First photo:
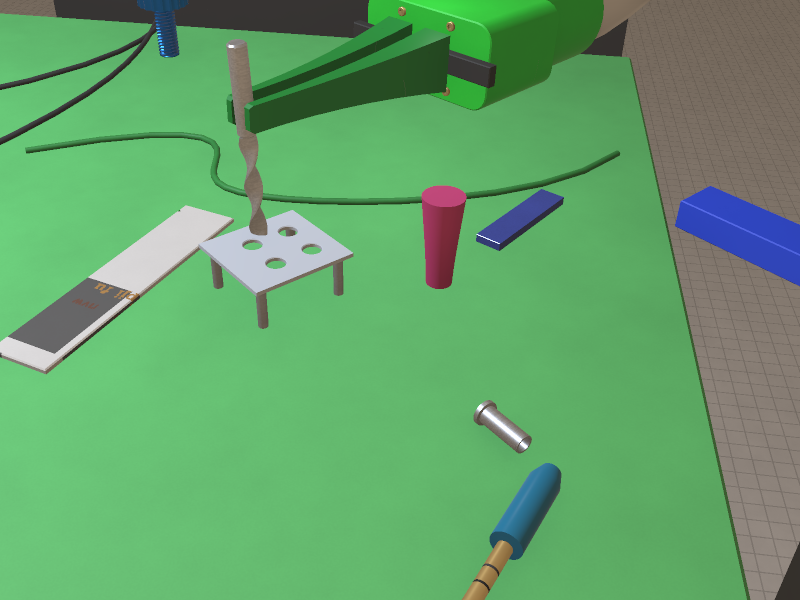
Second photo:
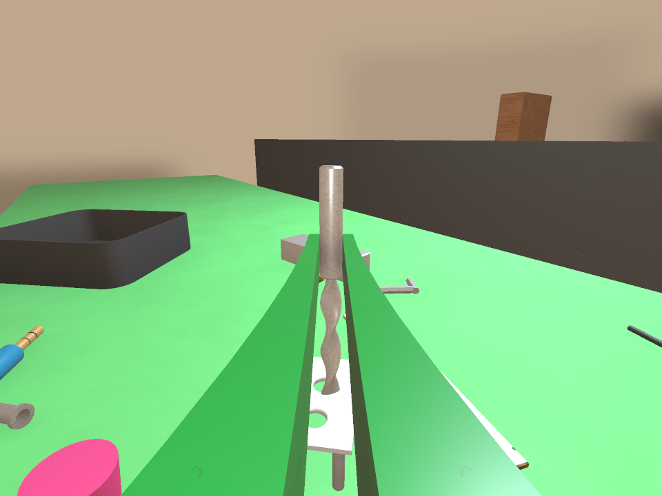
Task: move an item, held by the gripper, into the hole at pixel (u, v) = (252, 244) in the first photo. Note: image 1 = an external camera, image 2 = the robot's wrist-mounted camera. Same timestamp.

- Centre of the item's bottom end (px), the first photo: (258, 233)
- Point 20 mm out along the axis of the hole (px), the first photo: (249, 208)
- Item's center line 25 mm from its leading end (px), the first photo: (253, 189)
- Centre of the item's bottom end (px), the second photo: (330, 391)
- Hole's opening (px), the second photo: (323, 384)
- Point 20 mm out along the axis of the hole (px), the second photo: (323, 347)
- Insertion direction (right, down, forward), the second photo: [0.00, 0.95, 0.30]
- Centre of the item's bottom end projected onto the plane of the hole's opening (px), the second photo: (330, 394)
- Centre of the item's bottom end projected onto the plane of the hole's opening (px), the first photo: (259, 236)

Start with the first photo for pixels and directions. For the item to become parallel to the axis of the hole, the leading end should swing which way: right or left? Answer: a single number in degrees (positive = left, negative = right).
1.9

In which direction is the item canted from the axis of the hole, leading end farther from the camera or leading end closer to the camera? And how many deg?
1.4 degrees farther

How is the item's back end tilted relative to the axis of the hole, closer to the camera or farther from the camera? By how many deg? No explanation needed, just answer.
1.4 degrees closer

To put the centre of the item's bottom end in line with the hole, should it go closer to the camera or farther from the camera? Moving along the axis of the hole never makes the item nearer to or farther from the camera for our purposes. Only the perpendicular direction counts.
Closer
